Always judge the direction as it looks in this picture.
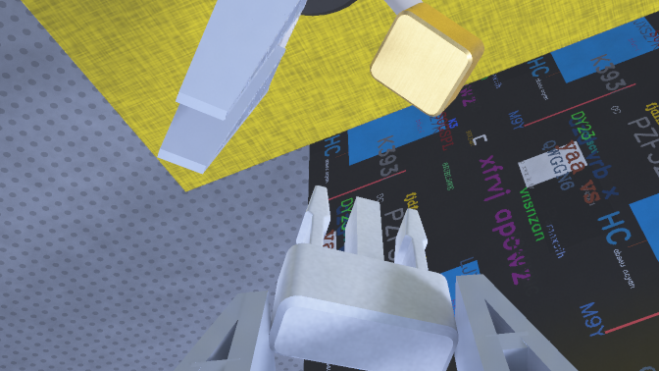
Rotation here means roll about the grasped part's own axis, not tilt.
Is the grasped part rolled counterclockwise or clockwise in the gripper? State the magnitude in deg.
19 deg clockwise
